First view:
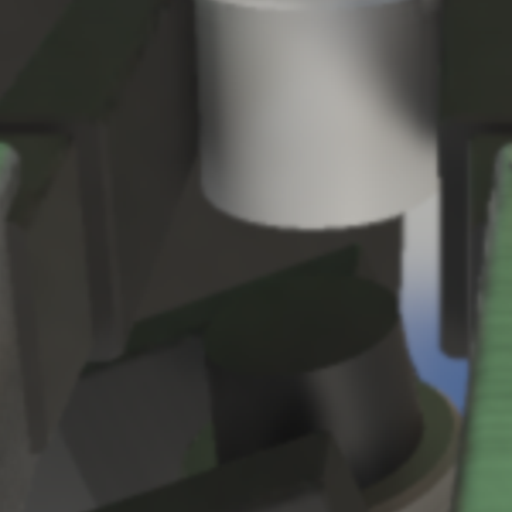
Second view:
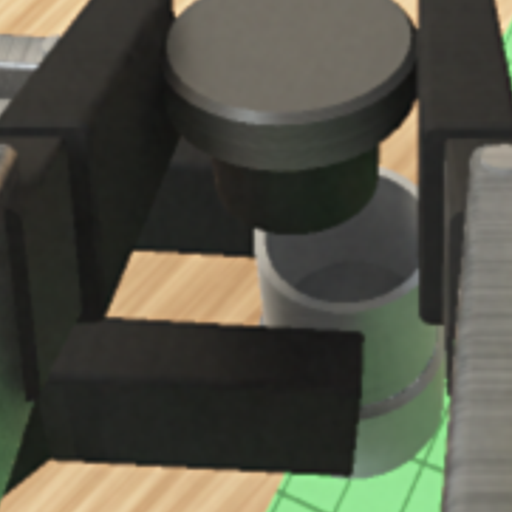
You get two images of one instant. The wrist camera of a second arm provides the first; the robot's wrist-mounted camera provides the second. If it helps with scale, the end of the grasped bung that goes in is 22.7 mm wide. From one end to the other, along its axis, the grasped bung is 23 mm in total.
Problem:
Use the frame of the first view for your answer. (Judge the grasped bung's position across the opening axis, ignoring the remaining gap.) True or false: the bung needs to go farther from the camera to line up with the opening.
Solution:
True

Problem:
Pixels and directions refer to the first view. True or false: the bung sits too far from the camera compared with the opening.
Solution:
False

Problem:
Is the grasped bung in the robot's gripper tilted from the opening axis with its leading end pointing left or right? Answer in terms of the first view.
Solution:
Left

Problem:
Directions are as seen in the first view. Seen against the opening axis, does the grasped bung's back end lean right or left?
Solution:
Right

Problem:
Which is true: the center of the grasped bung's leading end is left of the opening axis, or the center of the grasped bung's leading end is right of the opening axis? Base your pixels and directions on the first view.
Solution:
Left

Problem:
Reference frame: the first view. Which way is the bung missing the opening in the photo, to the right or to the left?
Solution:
It's missing it to the left.
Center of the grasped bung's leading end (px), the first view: x=302, y=322
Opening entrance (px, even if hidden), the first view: x=323, y=176
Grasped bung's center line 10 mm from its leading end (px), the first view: x=315, y=404
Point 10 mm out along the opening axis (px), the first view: x=325, y=260
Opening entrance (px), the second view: x=347, y=233
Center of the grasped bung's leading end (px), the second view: x=297, y=176
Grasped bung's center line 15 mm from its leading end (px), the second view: x=292, y=87
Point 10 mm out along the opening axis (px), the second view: x=345, y=186
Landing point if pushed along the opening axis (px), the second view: x=303, y=244
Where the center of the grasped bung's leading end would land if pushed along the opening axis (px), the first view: x=298, y=199
